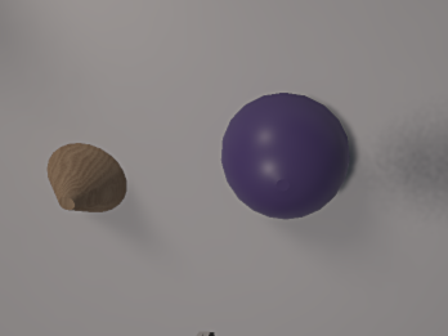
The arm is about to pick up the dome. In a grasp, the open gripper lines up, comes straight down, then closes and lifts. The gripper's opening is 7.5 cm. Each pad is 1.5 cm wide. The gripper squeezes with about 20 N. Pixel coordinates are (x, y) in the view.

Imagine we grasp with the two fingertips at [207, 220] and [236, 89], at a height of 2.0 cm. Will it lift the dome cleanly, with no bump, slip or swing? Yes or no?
No
